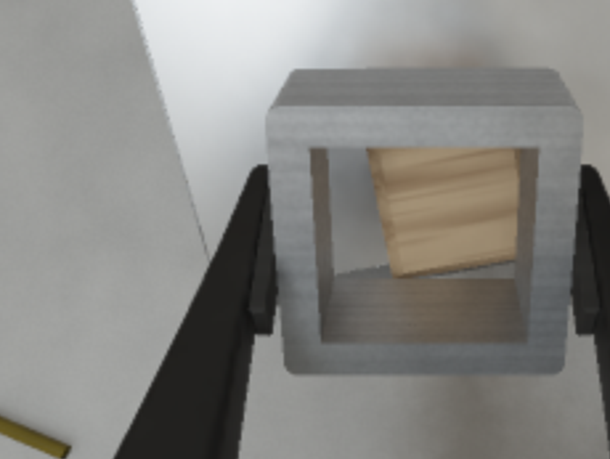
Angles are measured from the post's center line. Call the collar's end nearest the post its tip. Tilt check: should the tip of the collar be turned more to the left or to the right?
left
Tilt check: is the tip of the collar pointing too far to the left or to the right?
right
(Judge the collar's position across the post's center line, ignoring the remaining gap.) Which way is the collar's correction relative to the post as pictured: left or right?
Right
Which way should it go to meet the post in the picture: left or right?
Right
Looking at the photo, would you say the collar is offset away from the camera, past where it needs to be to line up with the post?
No
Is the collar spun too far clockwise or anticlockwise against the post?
clockwise
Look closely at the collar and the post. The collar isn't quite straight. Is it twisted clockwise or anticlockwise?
clockwise
